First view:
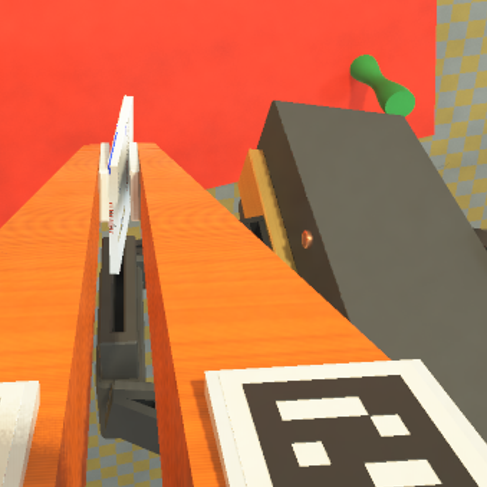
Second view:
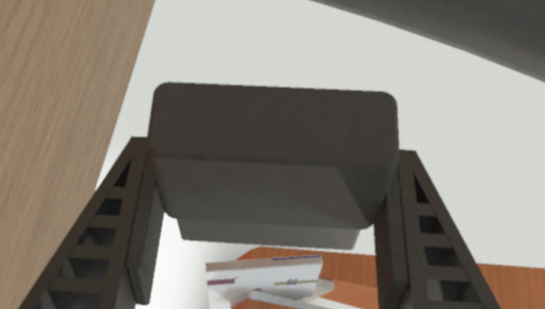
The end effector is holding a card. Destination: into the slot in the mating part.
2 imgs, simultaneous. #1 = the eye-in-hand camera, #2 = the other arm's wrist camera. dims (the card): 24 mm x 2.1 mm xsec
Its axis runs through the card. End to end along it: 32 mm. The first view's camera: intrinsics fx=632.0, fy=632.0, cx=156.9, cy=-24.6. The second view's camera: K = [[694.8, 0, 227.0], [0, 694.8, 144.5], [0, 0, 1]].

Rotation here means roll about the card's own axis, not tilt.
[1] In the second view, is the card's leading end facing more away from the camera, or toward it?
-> Toward
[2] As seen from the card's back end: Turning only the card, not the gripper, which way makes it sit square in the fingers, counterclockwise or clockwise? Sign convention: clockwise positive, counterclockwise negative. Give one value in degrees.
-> -9.3
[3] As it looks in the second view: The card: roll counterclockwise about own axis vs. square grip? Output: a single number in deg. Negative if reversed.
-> +9.3
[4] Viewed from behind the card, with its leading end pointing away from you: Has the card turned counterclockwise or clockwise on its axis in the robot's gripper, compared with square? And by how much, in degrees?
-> 9.3° clockwise
